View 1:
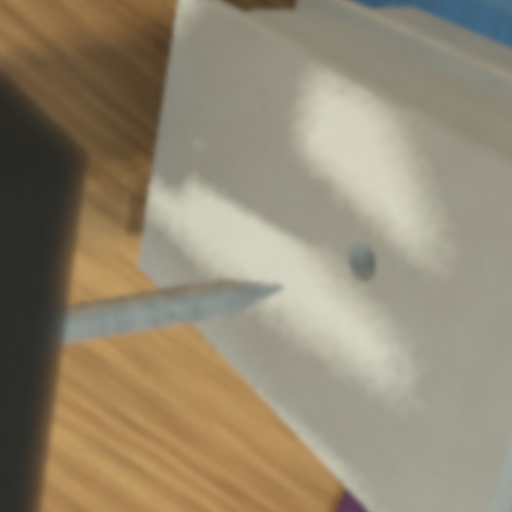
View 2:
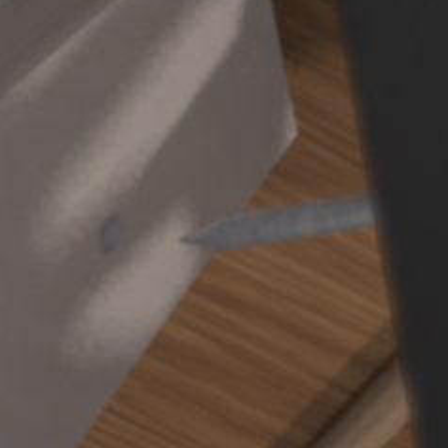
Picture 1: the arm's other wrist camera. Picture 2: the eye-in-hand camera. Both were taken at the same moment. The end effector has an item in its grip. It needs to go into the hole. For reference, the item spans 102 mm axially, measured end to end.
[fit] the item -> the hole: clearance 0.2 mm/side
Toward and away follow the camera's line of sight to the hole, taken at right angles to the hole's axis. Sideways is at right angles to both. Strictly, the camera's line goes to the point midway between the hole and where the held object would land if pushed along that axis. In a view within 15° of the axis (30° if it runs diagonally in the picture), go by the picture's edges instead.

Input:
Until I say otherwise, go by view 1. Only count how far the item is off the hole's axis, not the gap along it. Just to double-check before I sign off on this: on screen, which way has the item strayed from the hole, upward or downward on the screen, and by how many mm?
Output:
Downward, 2.3 mm

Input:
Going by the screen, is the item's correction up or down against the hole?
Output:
The correction is up on the screen.

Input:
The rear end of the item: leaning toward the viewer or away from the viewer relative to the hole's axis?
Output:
Away

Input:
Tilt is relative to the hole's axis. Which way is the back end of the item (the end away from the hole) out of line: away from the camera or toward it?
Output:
Away from the camera

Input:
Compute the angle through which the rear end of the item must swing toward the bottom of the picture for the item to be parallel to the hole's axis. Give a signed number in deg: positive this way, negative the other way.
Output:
-9

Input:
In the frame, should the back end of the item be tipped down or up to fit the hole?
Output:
up

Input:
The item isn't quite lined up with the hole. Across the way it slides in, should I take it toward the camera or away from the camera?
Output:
away

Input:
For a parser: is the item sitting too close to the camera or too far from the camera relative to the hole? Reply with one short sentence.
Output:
It is too close to the camera.
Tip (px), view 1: (282, 286)
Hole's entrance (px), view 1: (361, 260)
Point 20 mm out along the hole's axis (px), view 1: (155, 265)
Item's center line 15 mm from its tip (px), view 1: (124, 314)
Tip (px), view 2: (181, 240)
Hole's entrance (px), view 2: (111, 233)
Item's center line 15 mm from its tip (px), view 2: (319, 217)
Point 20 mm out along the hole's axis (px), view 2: (299, 228)
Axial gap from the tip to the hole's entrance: 9.0 mm
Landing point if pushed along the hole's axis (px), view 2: (93, 242)
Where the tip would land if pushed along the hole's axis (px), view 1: (377, 284)
